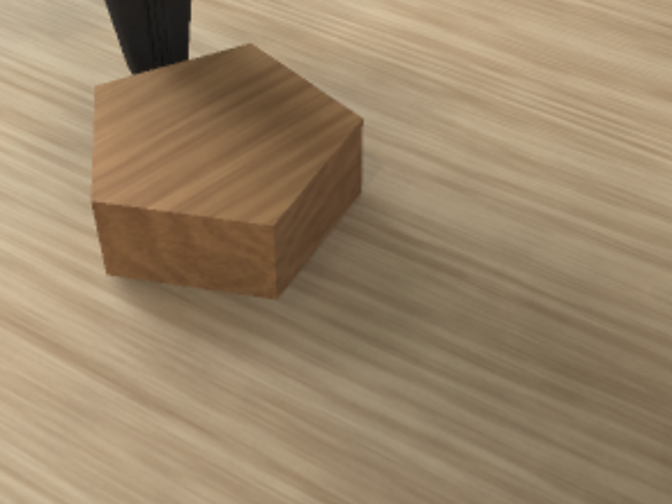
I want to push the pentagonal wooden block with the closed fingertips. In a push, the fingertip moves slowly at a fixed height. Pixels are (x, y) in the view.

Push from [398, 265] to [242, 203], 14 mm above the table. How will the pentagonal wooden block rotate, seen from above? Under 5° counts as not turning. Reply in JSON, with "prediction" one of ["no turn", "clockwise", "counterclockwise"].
{"prediction": "clockwise"}

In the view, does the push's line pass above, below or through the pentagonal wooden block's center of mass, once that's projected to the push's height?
Below it

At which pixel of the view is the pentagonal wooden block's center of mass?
[218, 168]
